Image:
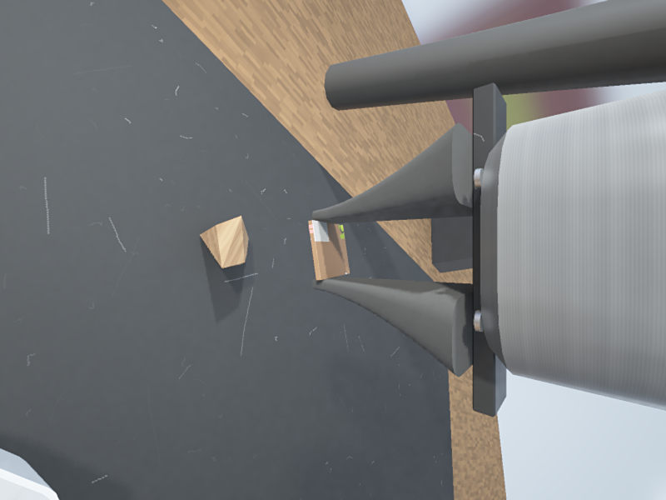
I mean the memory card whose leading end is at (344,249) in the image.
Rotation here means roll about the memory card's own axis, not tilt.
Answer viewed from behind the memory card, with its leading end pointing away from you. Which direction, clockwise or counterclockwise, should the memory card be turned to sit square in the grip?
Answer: Clockwise
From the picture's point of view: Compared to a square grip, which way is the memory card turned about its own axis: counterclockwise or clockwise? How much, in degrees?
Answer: Counterclockwise, 8 degrees
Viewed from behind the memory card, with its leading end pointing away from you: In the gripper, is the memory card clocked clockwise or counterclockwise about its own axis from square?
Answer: Counterclockwise
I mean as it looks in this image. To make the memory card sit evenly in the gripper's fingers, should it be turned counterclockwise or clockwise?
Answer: Clockwise
